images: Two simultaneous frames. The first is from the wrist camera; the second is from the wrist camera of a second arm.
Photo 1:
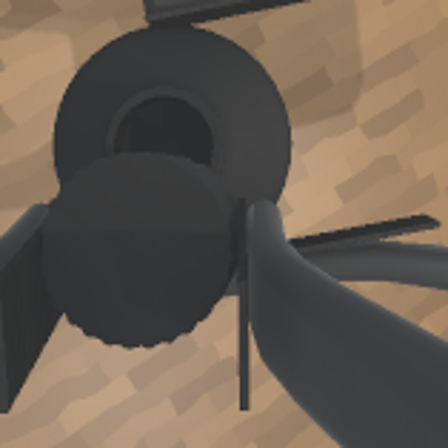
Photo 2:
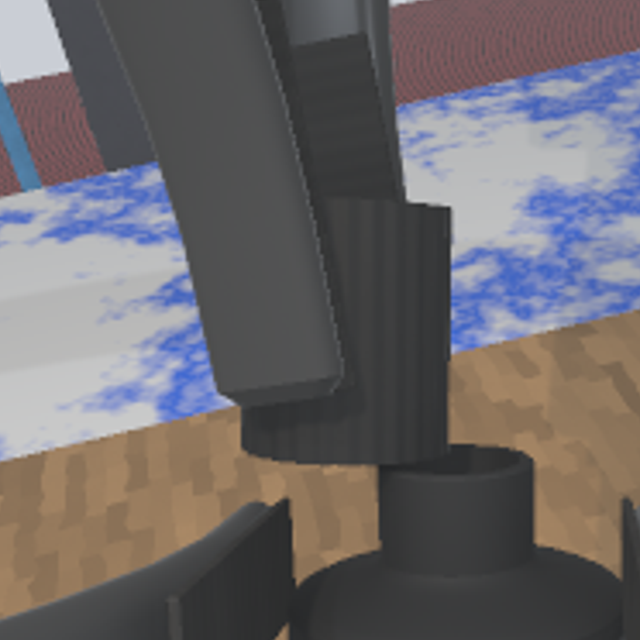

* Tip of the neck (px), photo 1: [163, 146]
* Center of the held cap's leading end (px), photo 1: [166, 234]
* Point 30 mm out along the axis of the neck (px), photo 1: [143, 147]
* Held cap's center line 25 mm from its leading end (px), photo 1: [139, 248]
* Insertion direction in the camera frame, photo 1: [0.02, -0.06, 1.00]
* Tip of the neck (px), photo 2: [455, 459]
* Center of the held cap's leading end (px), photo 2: [346, 448]
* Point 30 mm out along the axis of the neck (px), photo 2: [449, 198]
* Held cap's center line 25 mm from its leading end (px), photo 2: [346, 235]
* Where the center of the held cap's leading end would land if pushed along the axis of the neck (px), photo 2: [347, 455]
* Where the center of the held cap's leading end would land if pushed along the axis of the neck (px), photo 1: [166, 233]

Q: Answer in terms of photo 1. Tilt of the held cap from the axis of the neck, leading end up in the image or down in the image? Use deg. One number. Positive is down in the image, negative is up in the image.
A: 1

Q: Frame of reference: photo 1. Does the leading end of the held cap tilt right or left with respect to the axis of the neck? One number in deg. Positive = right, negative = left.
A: 3

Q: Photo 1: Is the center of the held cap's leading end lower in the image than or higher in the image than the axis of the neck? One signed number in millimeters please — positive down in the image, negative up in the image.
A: 14

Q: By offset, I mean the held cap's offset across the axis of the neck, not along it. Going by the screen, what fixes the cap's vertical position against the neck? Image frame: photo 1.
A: Bring it higher
